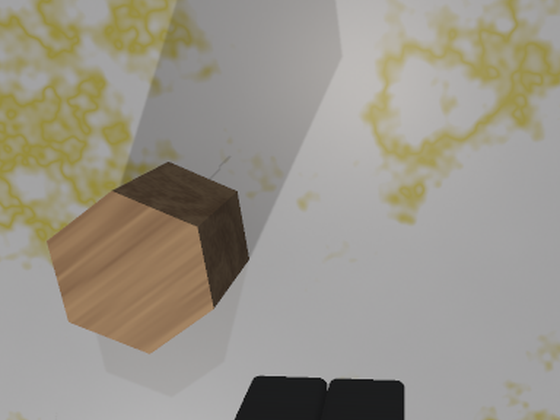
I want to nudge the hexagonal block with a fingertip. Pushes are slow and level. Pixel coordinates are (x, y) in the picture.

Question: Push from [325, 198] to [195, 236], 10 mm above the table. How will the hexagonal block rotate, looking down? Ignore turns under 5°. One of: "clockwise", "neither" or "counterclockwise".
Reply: neither
